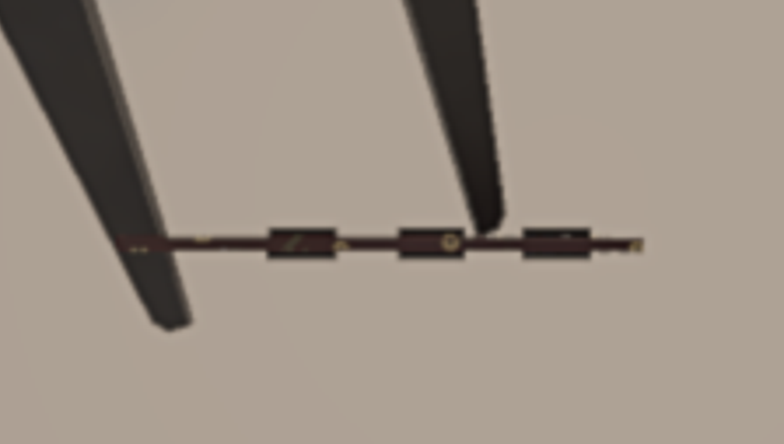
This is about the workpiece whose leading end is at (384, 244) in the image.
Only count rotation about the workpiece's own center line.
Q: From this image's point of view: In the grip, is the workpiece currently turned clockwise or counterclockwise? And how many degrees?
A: 17° clockwise
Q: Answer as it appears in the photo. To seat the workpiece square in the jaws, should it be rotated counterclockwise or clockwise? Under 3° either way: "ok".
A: Counterclockwise
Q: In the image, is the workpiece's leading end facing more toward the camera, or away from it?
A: Toward
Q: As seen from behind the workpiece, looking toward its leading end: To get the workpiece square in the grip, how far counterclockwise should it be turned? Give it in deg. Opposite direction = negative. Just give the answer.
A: -17
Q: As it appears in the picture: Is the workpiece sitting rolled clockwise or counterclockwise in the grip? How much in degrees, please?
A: 17° clockwise
